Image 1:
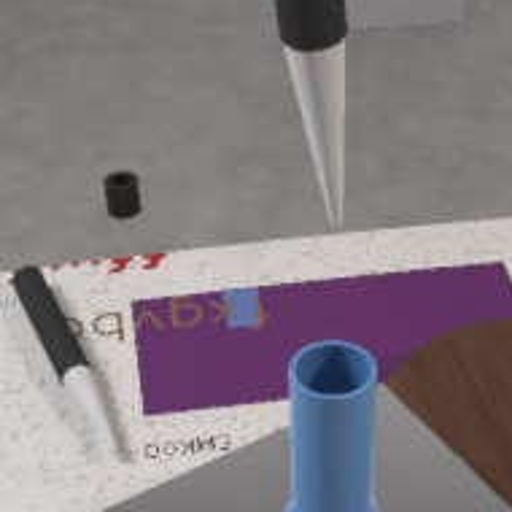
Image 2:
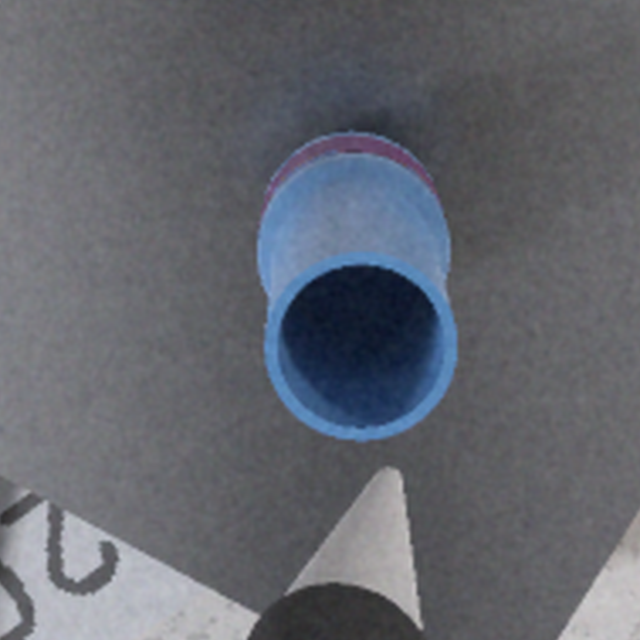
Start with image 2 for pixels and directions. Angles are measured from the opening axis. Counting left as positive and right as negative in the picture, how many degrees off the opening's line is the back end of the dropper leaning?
6°
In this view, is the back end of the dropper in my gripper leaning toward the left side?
Yes
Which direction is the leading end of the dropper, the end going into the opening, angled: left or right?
right
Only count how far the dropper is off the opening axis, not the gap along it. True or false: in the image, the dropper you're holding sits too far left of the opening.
False
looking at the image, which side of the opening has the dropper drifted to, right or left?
right
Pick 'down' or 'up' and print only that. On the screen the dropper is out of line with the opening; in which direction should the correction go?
up
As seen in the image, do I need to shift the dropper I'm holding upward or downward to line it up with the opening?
upward
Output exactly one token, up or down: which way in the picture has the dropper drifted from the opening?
down
